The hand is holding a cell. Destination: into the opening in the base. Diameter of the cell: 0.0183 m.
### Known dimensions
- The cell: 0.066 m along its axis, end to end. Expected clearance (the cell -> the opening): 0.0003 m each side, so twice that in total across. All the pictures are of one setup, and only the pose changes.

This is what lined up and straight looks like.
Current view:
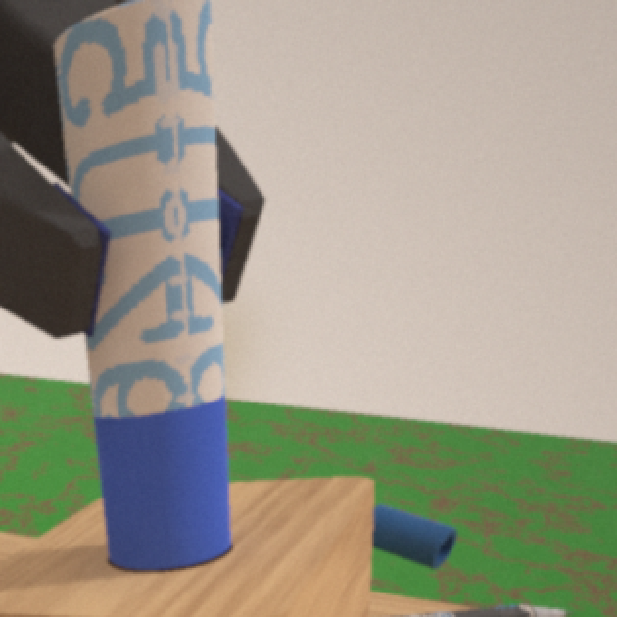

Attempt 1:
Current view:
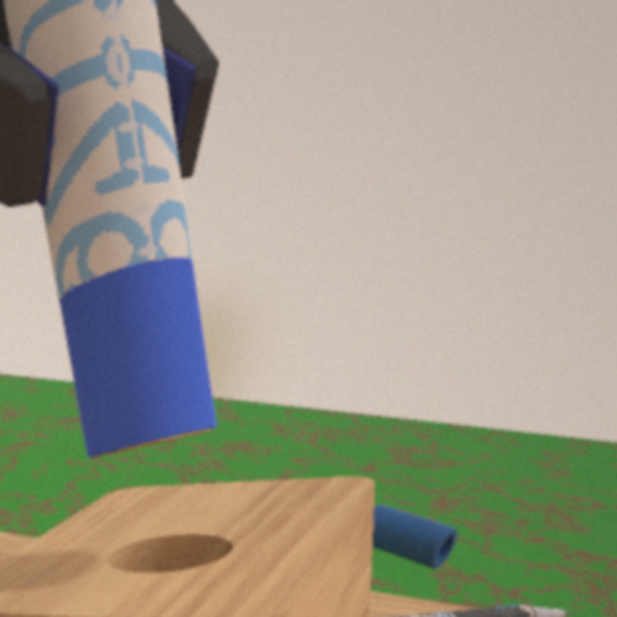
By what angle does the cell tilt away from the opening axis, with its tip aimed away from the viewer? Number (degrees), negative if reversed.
-11
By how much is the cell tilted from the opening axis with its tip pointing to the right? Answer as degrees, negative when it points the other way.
5
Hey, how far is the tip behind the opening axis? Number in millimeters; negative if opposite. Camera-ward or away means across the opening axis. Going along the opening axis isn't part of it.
-1.6
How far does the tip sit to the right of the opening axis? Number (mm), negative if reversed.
-1.4

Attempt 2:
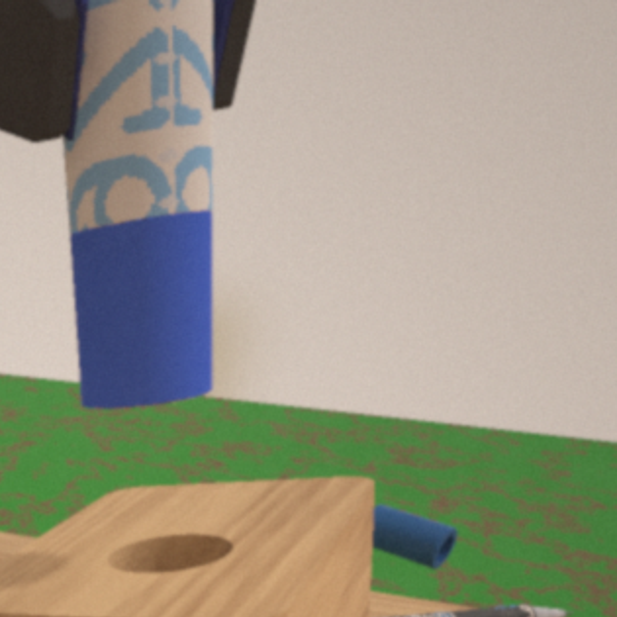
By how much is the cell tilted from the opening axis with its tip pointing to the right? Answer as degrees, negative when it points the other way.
-2
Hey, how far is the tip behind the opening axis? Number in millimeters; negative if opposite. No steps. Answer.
0.5
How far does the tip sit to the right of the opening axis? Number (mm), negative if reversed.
-1.6

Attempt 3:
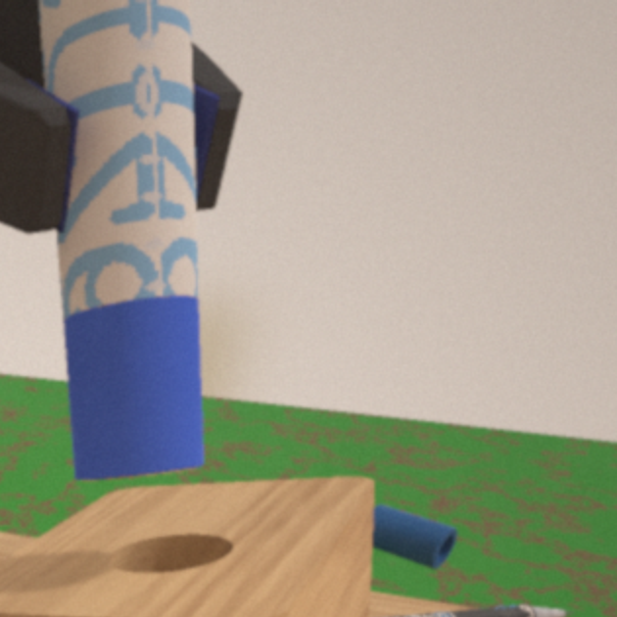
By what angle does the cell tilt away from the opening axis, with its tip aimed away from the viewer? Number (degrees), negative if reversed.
-9
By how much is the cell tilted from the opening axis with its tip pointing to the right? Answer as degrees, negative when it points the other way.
-2
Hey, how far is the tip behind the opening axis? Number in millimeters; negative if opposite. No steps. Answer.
-2.4
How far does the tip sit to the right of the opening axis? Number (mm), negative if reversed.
-3.5

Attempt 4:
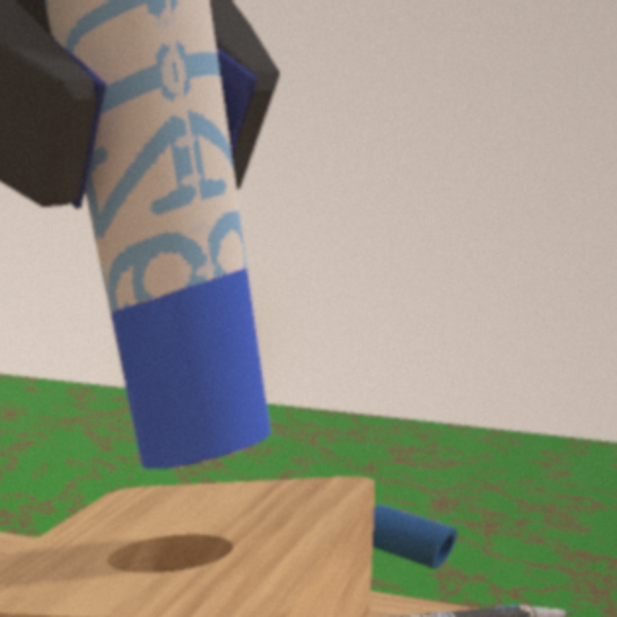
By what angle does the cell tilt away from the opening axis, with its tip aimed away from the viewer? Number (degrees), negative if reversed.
-1
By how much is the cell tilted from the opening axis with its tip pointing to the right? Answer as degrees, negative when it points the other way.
7
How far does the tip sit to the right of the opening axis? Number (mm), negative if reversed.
6.1

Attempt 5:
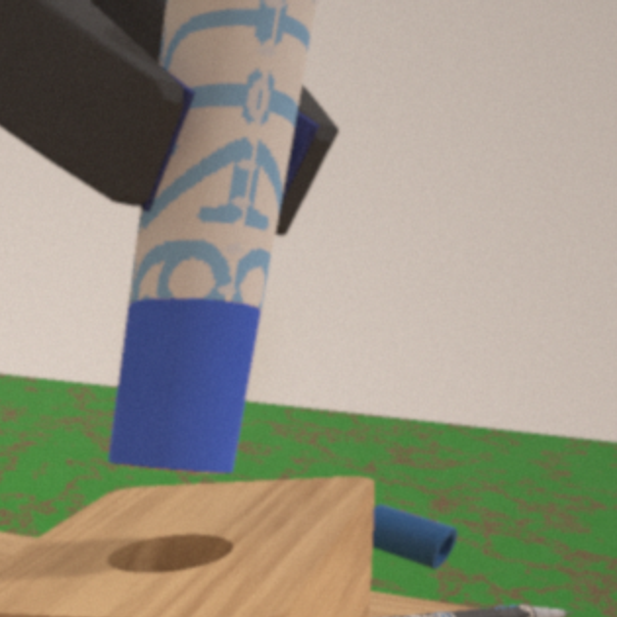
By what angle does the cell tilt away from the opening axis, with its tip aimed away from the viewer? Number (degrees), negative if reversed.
-9
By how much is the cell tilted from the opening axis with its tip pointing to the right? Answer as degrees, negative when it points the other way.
-13
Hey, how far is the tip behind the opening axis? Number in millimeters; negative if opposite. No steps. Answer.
2.5
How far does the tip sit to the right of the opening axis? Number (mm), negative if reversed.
0.9

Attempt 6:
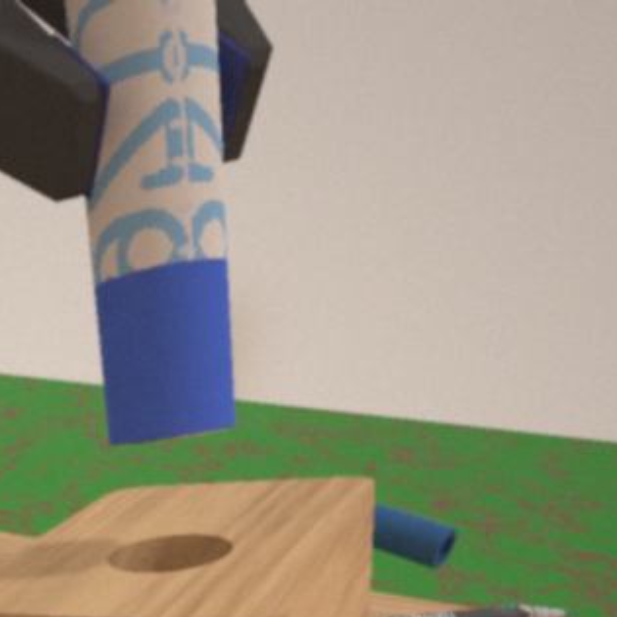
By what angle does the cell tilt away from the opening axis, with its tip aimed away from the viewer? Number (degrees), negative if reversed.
-7
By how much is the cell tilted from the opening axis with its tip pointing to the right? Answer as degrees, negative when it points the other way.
0
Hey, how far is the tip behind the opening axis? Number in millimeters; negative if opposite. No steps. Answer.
3.8
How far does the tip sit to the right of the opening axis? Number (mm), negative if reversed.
1.6

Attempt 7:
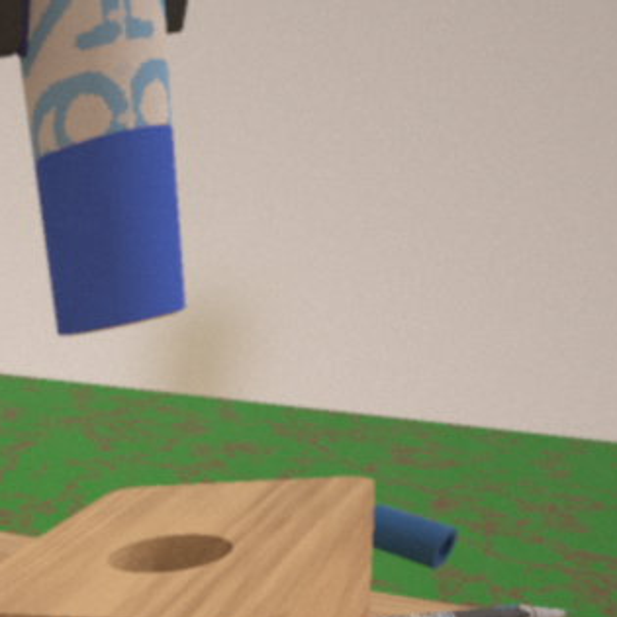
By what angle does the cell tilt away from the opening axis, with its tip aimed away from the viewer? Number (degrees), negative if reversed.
1
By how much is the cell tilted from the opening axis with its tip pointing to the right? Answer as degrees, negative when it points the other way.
1
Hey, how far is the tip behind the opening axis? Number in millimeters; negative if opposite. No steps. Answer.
6.4
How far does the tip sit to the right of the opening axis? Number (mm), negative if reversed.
-4.3
